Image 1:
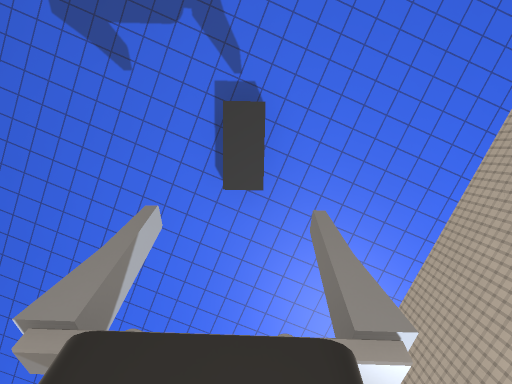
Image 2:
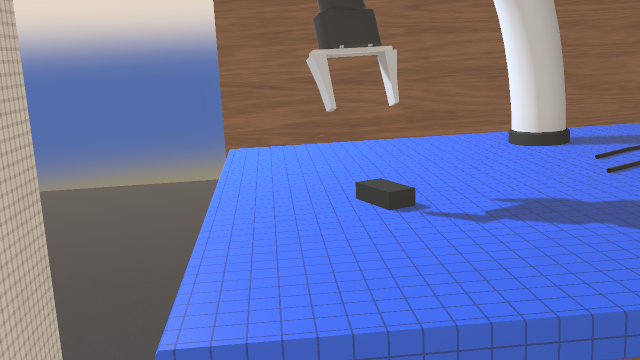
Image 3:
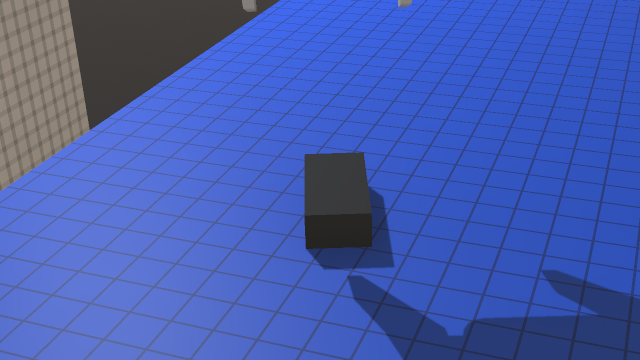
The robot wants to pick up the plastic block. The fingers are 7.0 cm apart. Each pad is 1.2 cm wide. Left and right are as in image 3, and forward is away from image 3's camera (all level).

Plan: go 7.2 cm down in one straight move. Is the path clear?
Yes
